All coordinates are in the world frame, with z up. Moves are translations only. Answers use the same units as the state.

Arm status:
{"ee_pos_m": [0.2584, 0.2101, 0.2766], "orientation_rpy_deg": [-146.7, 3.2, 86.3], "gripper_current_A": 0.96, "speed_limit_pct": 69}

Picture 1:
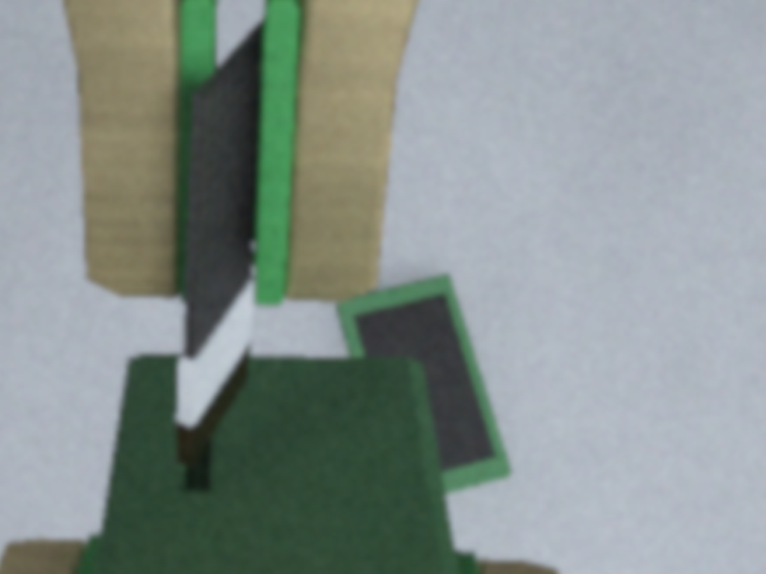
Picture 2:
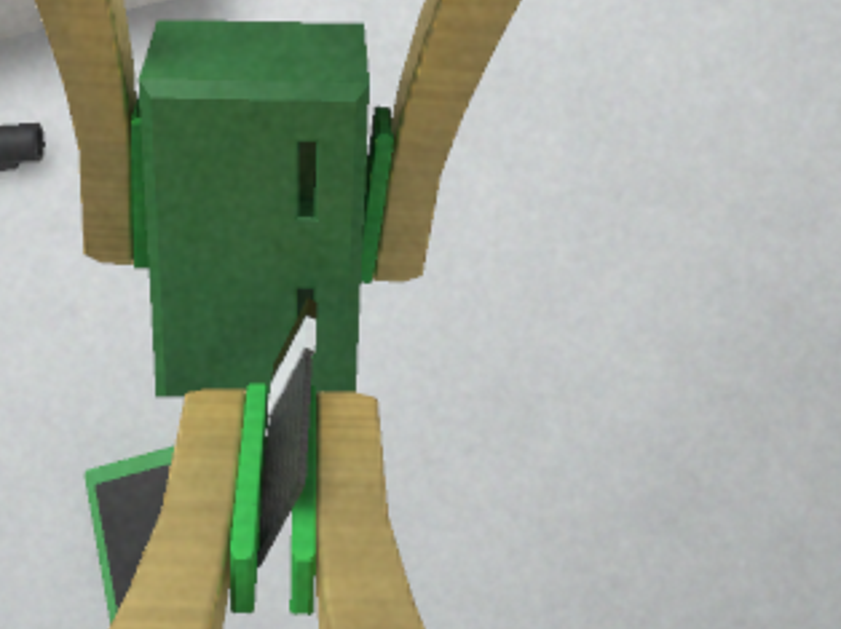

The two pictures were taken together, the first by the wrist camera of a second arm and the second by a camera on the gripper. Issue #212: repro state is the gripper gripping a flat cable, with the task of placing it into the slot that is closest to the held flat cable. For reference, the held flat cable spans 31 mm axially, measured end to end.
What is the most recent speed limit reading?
69%
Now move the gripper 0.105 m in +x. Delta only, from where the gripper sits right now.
[0.1050, 0.0000, 0.0000]
